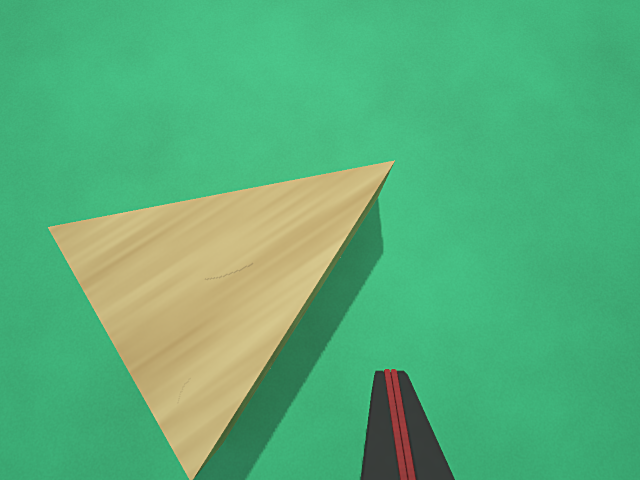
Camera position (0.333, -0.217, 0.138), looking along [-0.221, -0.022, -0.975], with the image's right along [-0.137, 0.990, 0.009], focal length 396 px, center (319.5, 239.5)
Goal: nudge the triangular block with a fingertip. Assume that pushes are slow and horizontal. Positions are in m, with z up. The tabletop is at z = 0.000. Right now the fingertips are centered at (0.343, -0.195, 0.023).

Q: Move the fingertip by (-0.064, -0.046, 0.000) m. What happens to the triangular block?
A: It slides, and turns counterclockwise by about 45° (seen from above).
